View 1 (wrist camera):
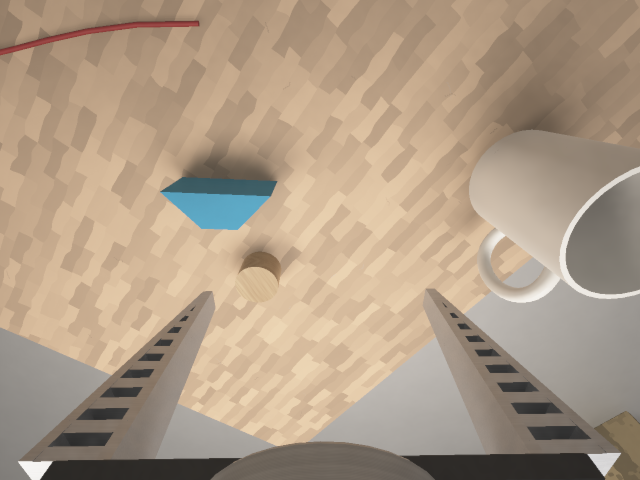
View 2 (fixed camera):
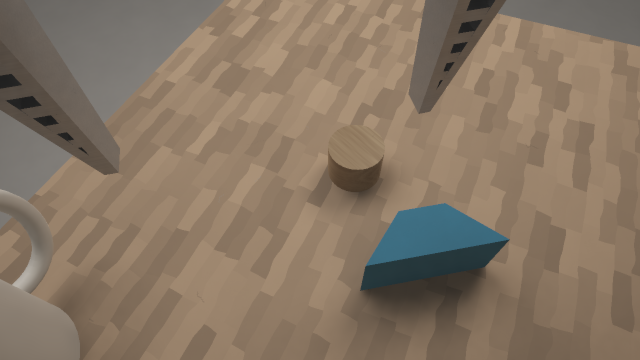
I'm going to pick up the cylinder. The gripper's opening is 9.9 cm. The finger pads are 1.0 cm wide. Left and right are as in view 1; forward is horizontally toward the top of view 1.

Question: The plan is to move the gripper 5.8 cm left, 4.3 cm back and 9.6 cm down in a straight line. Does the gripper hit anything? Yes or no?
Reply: No
